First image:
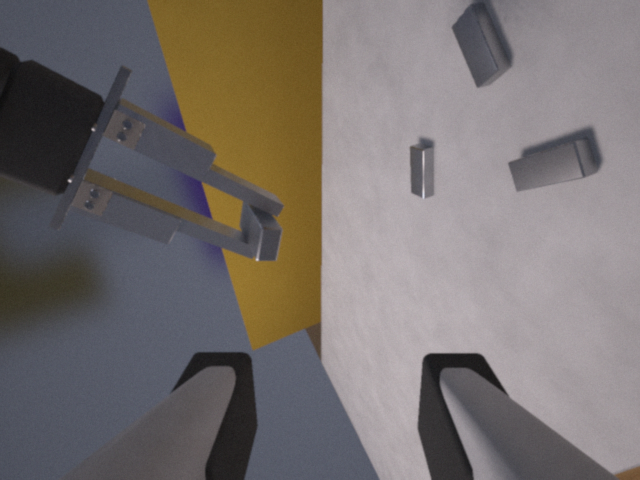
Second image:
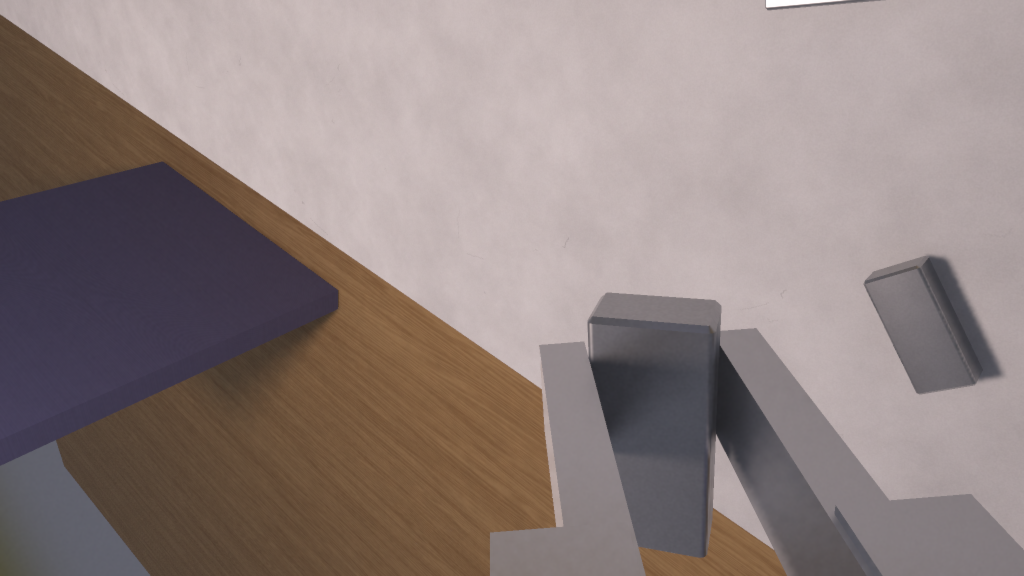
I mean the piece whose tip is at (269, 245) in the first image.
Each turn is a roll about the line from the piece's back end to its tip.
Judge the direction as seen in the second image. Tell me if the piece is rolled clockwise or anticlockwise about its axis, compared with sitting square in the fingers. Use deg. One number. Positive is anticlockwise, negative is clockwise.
-21.2
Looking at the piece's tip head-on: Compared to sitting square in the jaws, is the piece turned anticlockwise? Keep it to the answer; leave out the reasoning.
yes
